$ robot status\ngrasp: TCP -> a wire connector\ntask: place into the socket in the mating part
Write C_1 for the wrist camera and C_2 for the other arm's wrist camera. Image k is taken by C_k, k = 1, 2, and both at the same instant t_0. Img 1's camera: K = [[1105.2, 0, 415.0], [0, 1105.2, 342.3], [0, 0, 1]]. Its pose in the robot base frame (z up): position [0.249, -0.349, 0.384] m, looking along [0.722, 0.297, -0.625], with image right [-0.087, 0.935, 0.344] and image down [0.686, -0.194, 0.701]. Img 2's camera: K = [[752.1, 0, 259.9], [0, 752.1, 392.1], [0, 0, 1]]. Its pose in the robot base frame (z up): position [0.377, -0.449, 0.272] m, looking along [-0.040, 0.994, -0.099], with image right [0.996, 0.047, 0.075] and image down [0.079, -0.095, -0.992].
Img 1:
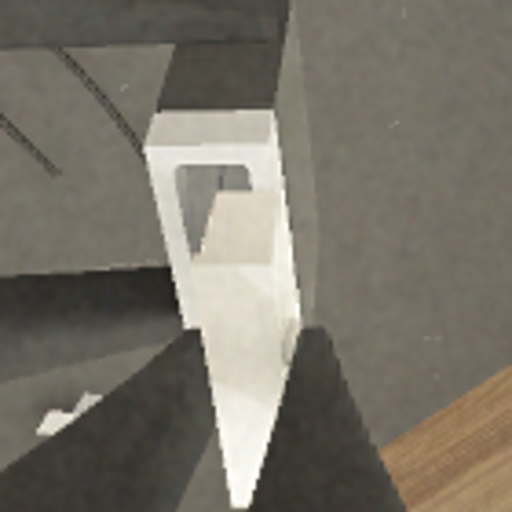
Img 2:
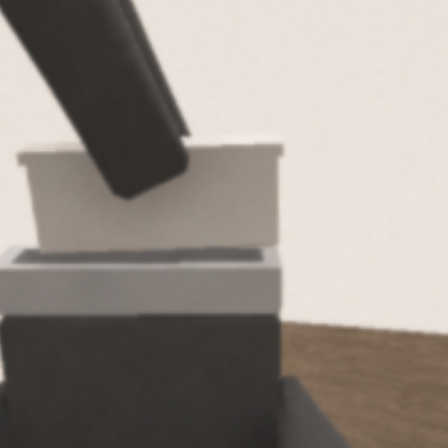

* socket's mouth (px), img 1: (232, 290)
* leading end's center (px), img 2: (162, 243)
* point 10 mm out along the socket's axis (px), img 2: (136, 192)
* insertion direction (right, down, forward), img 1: [-0.01, -0.69, 0.72]
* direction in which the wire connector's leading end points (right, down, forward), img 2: [0.03, 0.89, 0.45]
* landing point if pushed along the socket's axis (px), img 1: (266, 308)
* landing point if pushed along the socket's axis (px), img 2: (162, 249)
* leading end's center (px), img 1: (265, 313)

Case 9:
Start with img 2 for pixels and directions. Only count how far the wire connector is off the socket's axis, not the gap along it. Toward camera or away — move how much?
3.7 mm toward the camera.

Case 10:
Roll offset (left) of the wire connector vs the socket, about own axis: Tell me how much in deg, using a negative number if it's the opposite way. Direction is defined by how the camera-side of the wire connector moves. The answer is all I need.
1
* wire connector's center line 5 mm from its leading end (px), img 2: (159, 213)

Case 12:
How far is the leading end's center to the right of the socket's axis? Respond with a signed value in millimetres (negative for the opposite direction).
3.6

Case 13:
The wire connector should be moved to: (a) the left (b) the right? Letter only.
a
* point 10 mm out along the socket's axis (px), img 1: (223, 343)
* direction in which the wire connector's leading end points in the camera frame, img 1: [0.02, -0.66, 0.75]
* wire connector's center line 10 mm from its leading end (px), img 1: (256, 364)
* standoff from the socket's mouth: 1.0 mm
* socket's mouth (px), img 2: (140, 255)
